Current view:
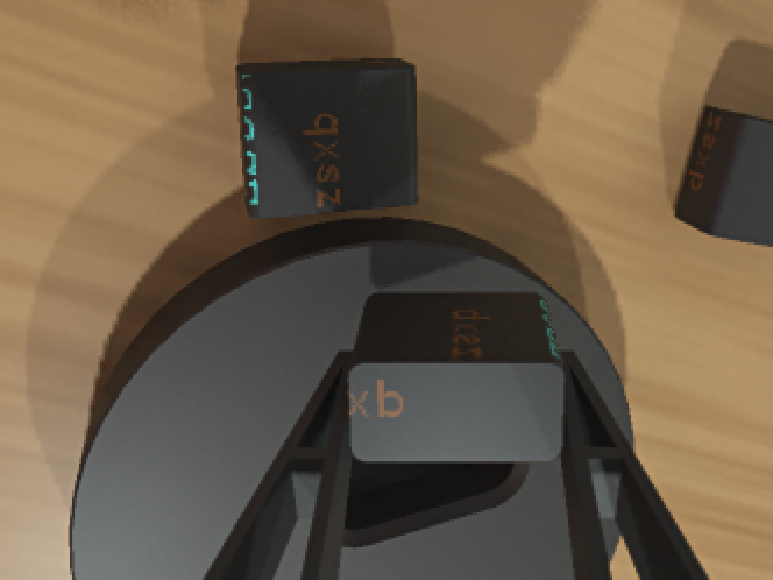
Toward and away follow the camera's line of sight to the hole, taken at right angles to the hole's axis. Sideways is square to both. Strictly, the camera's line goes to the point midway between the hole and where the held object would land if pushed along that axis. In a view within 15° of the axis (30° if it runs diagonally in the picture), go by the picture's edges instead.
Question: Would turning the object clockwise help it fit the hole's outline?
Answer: No.
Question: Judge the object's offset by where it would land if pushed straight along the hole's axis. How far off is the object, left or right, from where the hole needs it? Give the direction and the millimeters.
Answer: 14.2 mm right
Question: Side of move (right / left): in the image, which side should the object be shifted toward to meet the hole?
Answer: Left
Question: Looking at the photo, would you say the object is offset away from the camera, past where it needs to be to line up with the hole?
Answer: No
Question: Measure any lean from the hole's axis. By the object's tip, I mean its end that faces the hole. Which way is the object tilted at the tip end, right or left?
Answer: Right
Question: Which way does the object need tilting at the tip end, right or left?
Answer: Left
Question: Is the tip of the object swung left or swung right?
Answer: It's swung right.
